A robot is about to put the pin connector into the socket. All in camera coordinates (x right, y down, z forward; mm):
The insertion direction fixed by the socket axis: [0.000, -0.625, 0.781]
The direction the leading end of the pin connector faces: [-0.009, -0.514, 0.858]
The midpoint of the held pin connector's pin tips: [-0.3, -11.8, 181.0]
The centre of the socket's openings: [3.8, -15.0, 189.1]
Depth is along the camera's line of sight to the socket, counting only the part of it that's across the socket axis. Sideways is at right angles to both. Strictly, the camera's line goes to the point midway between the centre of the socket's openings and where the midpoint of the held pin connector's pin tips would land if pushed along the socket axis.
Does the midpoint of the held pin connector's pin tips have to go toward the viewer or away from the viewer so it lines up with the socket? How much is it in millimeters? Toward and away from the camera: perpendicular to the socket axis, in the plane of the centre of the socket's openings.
away, 2.6 mm
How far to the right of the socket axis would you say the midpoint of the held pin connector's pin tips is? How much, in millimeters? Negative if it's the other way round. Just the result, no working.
-4.1
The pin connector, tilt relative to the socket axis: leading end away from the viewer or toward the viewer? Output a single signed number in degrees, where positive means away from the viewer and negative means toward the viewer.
8
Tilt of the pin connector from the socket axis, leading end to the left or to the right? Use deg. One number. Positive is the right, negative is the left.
-1
